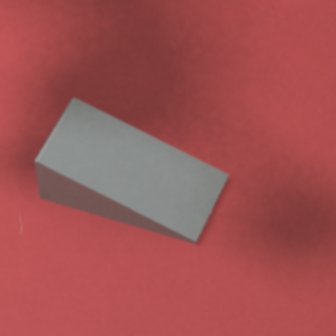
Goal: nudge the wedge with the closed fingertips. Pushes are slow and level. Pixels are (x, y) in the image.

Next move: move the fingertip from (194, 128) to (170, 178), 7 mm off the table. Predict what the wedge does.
It slides, and turns clockwise by about 25° (seen from above).
